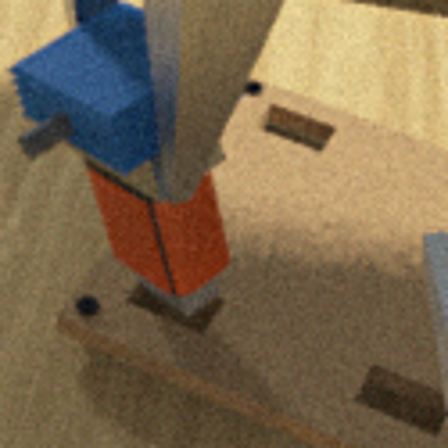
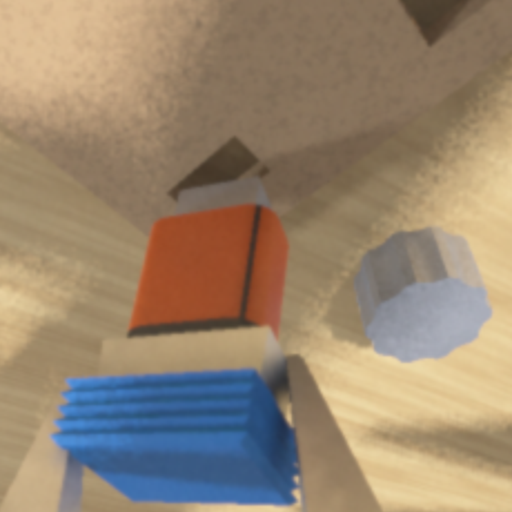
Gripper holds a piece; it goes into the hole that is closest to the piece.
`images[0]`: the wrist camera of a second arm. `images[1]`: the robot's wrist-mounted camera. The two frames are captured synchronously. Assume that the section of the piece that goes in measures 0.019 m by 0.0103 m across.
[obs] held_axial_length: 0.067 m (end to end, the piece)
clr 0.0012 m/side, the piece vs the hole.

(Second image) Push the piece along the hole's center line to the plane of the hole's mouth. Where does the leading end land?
(225, 181)

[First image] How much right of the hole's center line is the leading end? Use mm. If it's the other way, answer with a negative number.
+0.9

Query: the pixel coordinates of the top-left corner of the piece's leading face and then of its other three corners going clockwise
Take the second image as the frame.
(182, 190), (258, 176), (271, 207), (198, 218)

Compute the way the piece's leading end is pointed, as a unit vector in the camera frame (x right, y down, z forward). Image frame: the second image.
[0.16, -0.89, 0.42]

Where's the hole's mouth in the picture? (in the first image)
(175, 300)

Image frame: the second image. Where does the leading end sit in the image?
(226, 198)

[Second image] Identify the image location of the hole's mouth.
(217, 182)

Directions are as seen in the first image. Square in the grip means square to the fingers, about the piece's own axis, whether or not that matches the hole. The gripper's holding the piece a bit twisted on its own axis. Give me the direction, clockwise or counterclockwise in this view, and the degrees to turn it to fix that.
Clockwise, 15°

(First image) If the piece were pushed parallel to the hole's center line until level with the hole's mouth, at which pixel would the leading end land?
(178, 306)

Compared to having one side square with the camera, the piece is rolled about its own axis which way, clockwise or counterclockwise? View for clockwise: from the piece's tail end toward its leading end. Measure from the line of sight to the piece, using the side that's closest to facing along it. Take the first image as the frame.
counterclockwise

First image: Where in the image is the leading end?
(179, 289)

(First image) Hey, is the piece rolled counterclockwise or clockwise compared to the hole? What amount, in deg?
clockwise, 22 degrees

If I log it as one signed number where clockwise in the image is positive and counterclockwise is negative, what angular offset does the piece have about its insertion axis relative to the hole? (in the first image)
22°

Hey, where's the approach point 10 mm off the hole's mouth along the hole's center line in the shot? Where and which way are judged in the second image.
(219, 209)

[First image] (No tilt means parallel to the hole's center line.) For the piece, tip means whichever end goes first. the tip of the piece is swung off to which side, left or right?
right

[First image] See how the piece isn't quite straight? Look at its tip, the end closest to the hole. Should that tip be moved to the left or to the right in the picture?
Left

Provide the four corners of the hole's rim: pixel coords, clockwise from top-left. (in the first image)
(149, 268), (225, 300), (202, 335), (124, 301)

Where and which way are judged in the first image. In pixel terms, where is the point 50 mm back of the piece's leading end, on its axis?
(134, 121)

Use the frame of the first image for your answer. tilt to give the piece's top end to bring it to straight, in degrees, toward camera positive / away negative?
+5°

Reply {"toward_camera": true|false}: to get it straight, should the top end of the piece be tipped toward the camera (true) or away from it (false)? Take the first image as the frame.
{"toward_camera": true}

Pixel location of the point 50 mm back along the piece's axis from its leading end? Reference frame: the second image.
(192, 393)

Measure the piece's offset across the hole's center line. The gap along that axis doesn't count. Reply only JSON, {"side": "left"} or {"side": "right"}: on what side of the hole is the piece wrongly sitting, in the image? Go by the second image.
{"side": "right"}

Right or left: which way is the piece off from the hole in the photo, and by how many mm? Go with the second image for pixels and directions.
Right, 1.8 mm
